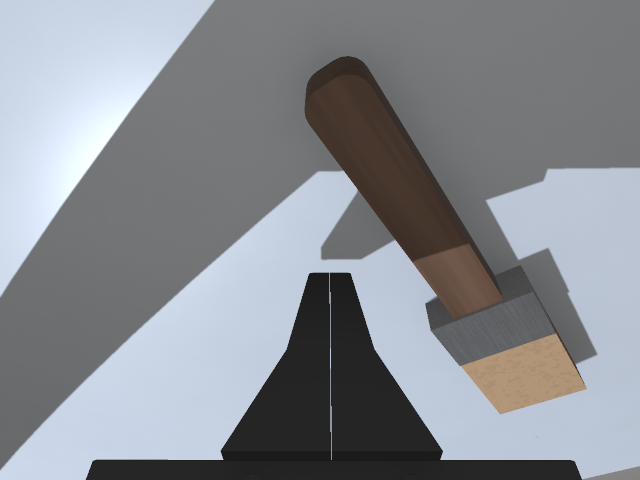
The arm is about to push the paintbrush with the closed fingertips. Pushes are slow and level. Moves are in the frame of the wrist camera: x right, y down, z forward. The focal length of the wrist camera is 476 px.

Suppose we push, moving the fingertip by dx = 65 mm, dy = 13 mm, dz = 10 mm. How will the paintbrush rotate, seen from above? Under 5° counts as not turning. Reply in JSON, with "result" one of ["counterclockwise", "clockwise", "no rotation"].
{"result": "no rotation"}

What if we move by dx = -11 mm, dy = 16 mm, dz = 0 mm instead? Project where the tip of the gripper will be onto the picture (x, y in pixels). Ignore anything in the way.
(298, 322)

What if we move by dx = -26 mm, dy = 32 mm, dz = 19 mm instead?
(259, 355)

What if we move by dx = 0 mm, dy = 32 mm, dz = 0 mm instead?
(329, 370)
